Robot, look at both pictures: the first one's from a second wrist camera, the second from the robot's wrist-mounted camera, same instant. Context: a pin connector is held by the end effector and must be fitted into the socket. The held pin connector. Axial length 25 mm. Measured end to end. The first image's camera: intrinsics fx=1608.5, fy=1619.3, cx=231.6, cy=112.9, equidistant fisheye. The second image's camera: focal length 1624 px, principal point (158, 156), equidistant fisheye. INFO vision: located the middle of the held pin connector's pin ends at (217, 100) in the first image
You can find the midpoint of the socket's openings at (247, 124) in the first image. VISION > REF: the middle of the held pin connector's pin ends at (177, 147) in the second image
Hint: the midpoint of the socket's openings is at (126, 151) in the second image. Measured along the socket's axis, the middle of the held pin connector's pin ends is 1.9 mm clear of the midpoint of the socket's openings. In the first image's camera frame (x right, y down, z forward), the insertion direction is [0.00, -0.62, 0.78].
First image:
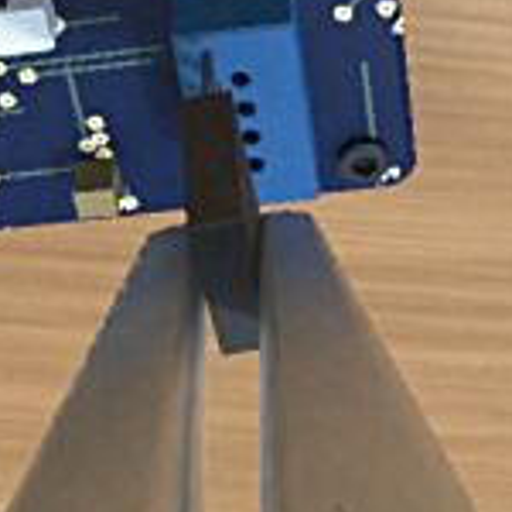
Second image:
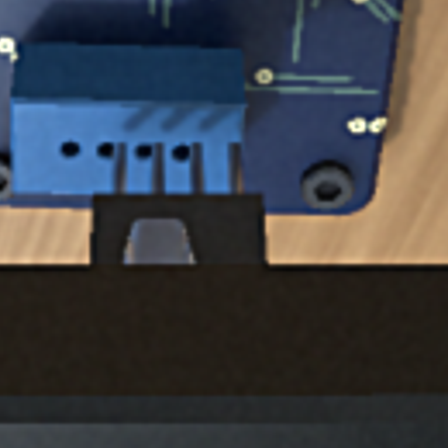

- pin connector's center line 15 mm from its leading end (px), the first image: (225, 208)
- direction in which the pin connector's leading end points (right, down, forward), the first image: [-0.05, -0.62, 0.79]
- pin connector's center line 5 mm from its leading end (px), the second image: (177, 184)
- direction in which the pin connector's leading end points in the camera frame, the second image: [0.00, -0.66, 0.75]
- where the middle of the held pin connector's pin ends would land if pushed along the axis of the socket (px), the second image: (177, 135)
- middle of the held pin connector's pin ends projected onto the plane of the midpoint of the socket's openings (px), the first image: (217, 88)
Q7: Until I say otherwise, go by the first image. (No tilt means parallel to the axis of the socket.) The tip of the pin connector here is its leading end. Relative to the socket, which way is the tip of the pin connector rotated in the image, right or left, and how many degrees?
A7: Left, 3 degrees
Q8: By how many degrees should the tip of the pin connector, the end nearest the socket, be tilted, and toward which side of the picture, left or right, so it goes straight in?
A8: 3° to the right
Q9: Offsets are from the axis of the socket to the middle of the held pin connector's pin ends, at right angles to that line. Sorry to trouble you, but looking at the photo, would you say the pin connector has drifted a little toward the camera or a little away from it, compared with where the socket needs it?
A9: toward
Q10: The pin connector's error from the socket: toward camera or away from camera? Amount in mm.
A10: Toward camera, 4 mm.
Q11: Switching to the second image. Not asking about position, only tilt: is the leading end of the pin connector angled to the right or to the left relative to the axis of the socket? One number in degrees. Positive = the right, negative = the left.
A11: 0
